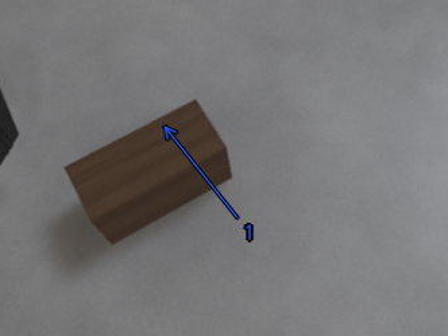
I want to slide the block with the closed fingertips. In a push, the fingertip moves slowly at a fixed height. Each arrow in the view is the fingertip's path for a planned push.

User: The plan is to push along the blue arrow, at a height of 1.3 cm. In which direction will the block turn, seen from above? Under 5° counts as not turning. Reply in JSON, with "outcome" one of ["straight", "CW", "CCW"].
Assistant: {"outcome": "CCW"}
